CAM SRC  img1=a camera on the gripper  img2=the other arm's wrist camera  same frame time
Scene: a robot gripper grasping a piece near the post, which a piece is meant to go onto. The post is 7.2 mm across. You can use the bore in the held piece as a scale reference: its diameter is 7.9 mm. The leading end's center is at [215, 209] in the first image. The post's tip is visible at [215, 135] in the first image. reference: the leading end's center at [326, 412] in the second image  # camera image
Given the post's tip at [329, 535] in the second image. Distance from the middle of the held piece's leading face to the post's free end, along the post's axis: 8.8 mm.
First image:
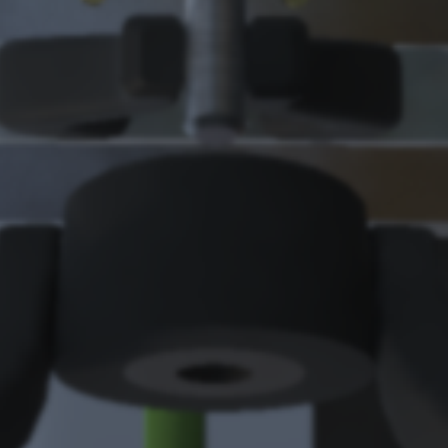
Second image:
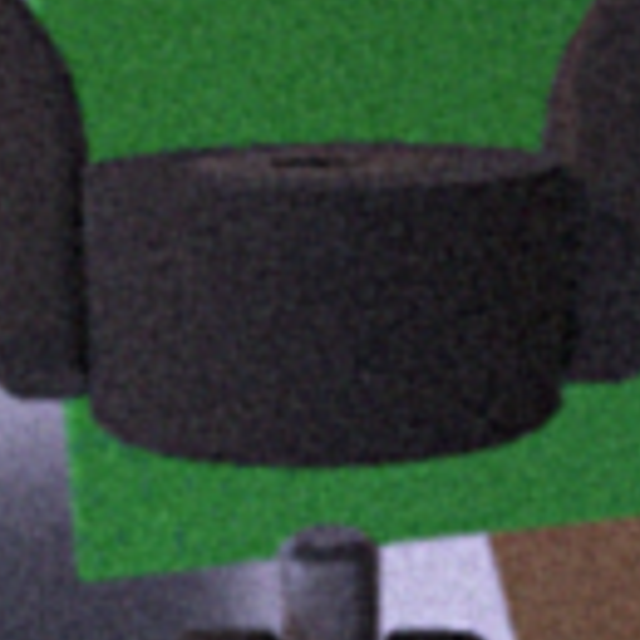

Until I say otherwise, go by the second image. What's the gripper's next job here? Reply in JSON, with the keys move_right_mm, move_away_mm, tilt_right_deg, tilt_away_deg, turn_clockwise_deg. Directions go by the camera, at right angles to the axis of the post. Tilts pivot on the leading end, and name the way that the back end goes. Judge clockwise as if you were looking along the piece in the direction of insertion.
{"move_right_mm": 0.0, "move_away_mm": 0.0, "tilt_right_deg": 0, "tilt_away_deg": 0, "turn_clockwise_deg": 0}
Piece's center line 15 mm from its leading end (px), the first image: [214, 349]
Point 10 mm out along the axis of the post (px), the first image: [215, 220]
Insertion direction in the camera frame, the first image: [0.00, -0.84, 0.55]
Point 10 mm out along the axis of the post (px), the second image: [326, 394]
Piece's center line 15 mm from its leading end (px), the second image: [322, 198]
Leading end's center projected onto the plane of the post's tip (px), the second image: [329, 535]
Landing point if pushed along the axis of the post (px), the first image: [215, 135]

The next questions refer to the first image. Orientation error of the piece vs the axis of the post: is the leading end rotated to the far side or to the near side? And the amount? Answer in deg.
0°
